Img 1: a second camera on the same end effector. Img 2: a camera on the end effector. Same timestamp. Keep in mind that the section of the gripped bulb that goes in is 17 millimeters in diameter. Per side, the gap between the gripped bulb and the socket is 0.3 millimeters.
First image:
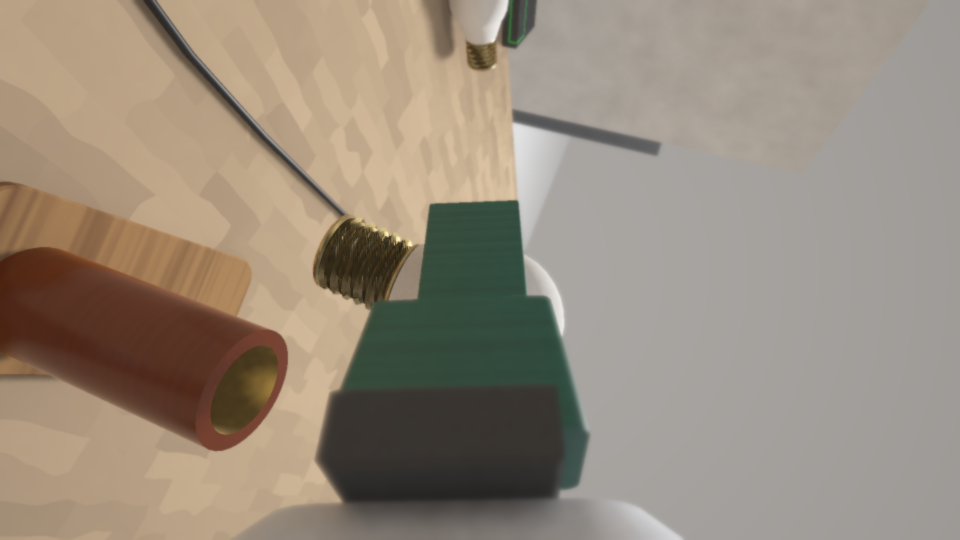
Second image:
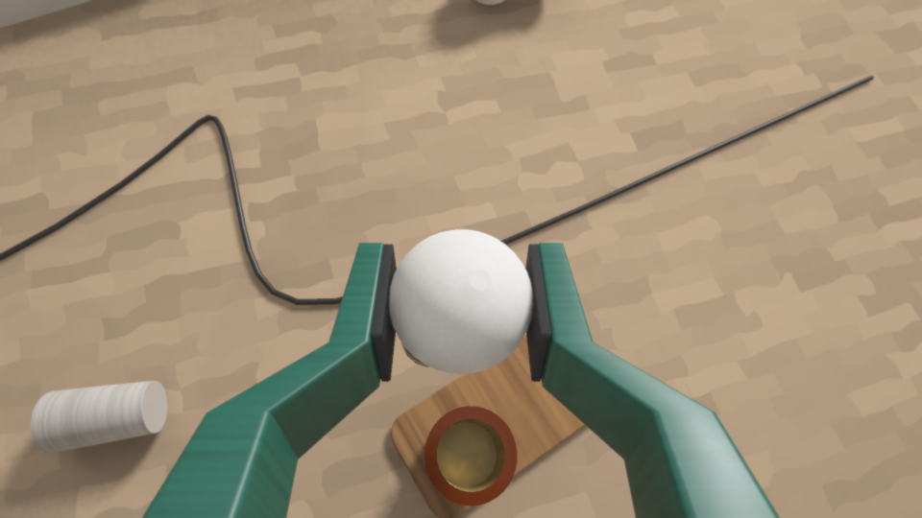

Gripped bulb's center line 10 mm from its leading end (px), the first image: (376, 268)
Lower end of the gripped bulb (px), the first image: (334, 249)

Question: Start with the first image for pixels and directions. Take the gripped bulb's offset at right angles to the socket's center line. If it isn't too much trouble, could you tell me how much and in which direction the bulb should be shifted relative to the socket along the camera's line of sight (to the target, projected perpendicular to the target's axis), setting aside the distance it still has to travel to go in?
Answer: 4.1 mm toward the camera

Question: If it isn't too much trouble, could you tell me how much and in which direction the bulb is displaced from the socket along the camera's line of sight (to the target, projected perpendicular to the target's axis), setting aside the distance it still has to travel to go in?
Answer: 4.1 mm away from the camera
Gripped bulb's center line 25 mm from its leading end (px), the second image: (450, 313)
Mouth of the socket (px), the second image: (471, 454)
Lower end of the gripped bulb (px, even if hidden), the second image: (430, 336)
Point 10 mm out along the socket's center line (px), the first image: (290, 407)

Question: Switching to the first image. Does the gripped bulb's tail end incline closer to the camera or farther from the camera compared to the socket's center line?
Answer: Farther
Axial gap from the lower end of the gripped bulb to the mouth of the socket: 2.8 mm
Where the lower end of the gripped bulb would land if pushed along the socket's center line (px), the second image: (430, 338)

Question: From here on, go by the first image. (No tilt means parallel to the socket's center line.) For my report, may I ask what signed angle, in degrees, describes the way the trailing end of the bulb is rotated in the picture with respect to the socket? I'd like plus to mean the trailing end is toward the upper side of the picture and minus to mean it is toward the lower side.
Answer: -5°
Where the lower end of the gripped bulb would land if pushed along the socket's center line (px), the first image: (322, 245)
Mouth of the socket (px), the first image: (246, 389)
